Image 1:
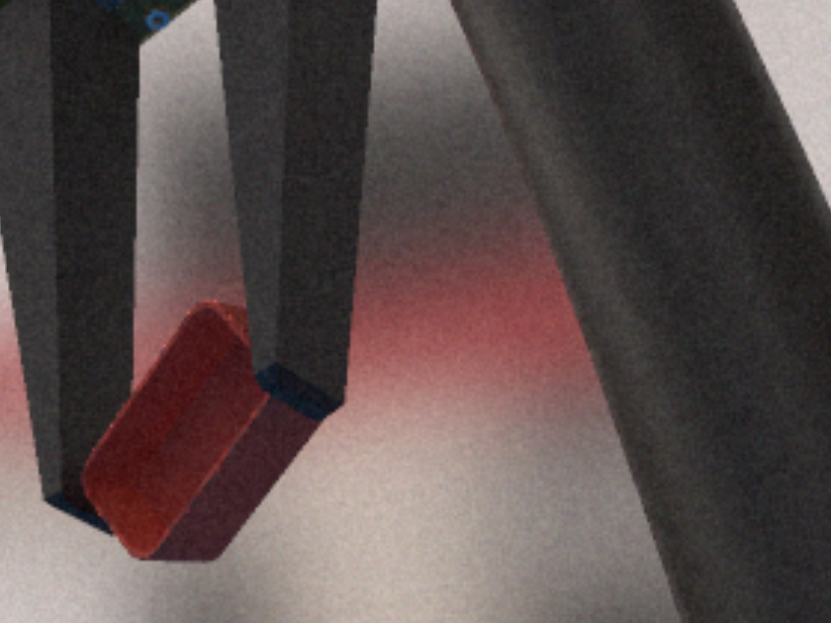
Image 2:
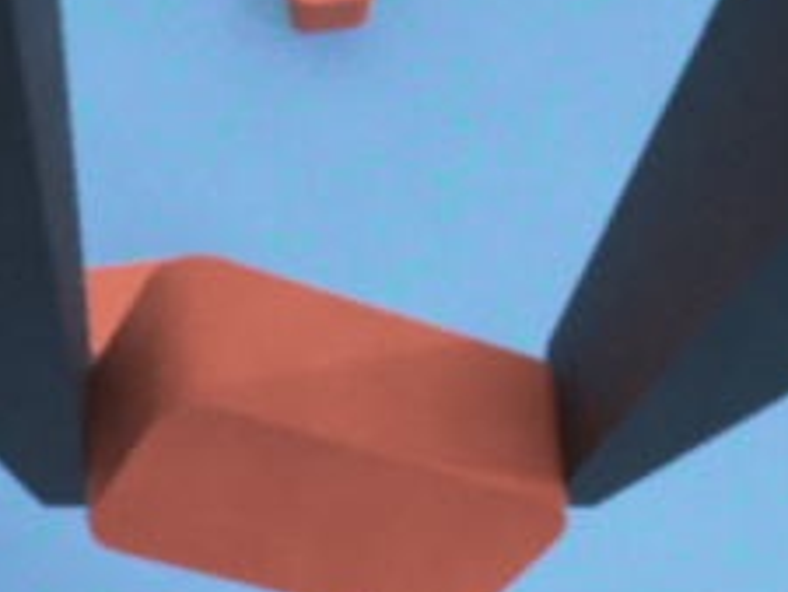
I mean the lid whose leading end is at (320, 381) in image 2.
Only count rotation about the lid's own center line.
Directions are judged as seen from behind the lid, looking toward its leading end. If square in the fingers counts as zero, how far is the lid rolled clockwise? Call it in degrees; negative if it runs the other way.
24
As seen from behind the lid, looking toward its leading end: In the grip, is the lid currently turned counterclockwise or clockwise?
clockwise
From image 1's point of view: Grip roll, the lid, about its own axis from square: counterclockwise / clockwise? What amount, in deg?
24° counterclockwise
